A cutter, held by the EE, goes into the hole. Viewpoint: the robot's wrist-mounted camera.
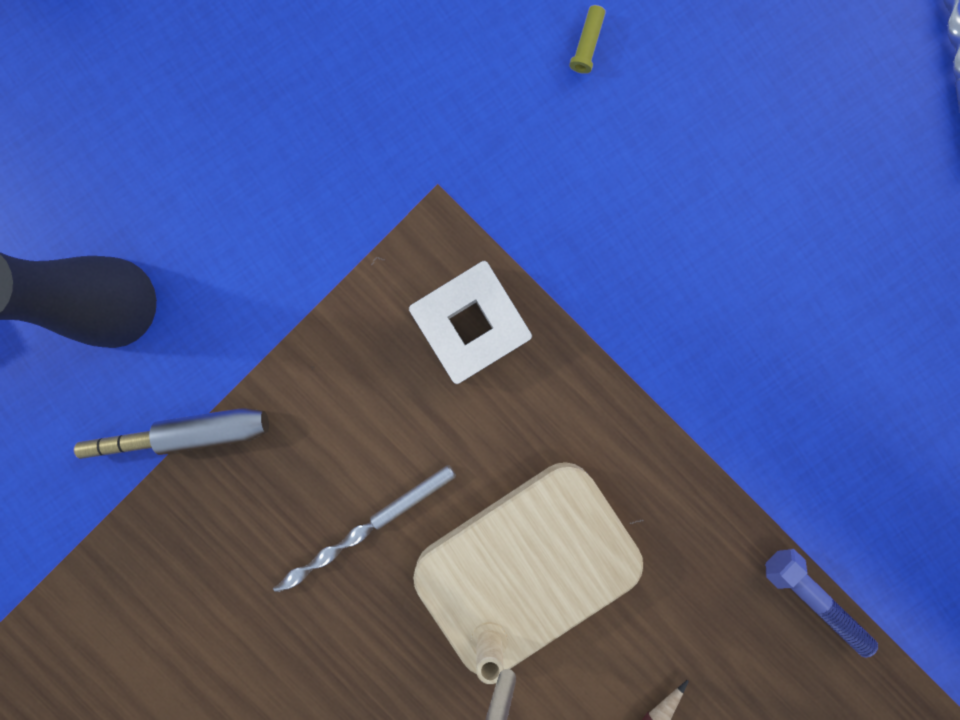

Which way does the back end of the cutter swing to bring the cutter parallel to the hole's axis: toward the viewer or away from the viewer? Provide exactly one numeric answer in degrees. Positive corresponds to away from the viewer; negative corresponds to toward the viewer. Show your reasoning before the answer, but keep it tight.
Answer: If it were straight, the cutter would be seen about 27° from end-on
It's seen about 22° from end-on
Its back end leans 27 - 22 = 5° toward the viewer, so its leading end points away from the viewer
So: 5
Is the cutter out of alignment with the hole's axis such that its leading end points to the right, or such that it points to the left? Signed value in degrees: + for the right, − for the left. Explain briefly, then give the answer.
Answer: Leading end at (507, 677)
20 mm back along its center line: (499, 706)
If it were straight, that would be at (510, 713)
The difference has a component of 10.1 px to the left
At about 3.53 px/mm, that's 10.1 / 3.53 = 2.9 mm
Its back end leans asin(2.9 / 20) = 8° that way, so its leading end points to the right
So: 8
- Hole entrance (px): (490, 671)
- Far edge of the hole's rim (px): (490, 680)
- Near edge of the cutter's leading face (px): (507, 670)
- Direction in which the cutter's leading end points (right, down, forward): [0.15, 0.09, 0.98]
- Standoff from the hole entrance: 5.4 mm
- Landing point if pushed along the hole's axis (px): (506, 669)
